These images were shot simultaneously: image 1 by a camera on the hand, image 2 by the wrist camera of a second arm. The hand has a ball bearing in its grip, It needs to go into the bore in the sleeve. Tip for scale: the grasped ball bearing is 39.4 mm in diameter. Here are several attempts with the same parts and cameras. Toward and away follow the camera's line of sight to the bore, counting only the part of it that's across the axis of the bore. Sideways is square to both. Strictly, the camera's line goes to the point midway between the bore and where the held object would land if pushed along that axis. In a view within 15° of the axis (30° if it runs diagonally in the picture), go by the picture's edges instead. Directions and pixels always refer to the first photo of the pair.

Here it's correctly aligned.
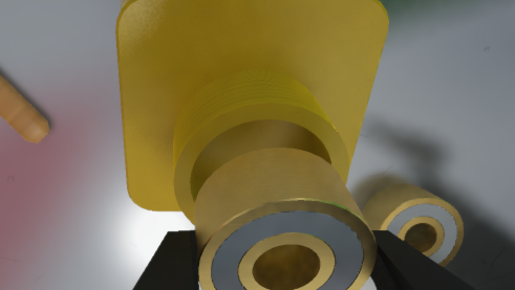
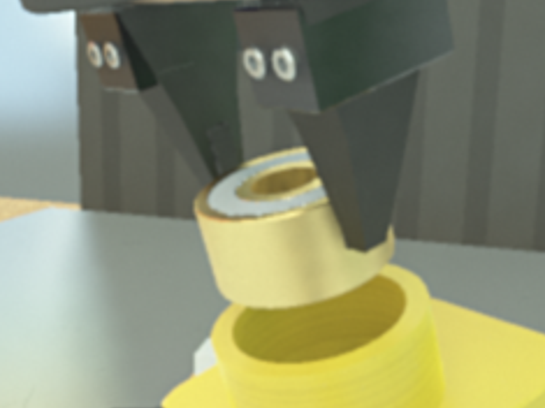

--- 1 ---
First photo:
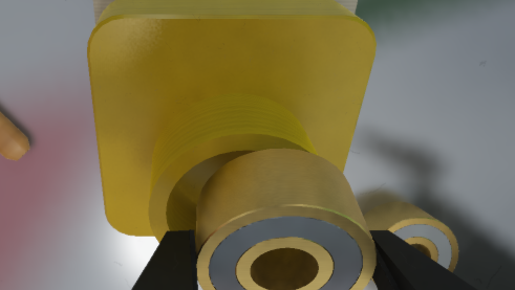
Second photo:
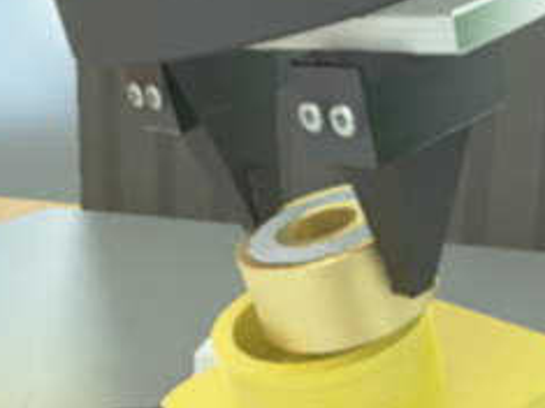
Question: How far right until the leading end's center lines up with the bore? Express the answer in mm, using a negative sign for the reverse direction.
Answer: -8.4

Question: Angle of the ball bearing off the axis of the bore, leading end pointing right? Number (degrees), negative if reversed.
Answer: +5

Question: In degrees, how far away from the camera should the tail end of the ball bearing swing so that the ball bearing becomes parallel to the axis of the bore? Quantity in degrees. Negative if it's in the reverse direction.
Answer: -2

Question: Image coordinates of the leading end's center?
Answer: (273, 210)

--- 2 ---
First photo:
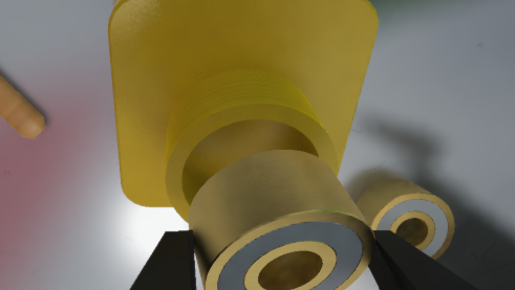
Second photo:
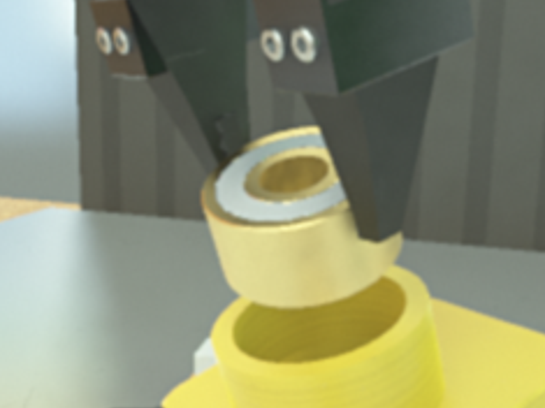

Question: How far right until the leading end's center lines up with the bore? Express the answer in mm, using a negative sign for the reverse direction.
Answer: -1.2

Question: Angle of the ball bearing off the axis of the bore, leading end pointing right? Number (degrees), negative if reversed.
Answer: -7

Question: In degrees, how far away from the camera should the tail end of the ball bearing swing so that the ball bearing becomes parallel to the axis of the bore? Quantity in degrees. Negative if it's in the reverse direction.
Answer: -8

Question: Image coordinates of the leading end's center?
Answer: (262, 209)

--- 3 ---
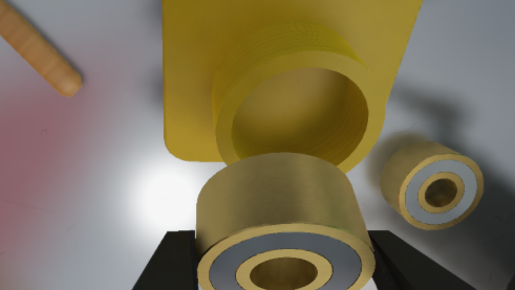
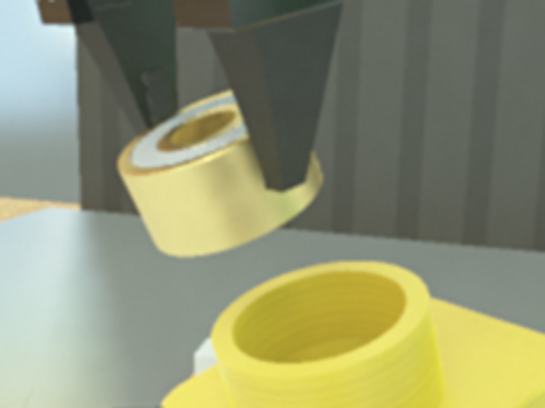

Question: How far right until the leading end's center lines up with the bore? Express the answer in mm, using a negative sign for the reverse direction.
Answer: +13.0

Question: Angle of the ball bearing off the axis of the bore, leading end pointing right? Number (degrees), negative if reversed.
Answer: +5

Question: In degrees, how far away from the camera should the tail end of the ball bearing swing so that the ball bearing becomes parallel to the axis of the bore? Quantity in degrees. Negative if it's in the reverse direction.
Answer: -6

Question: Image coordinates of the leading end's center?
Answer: (272, 207)

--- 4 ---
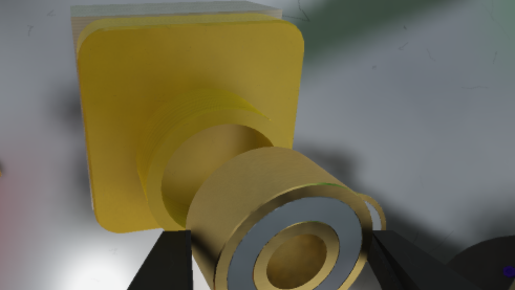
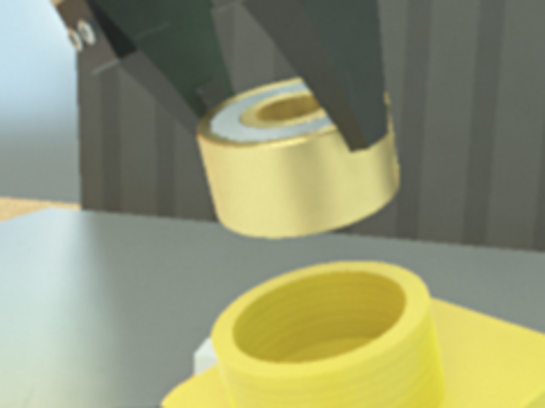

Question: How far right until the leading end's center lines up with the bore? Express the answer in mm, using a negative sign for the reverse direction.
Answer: -2.7

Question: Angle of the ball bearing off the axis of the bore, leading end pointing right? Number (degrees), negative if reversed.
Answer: -3

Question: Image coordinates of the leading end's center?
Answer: (257, 216)
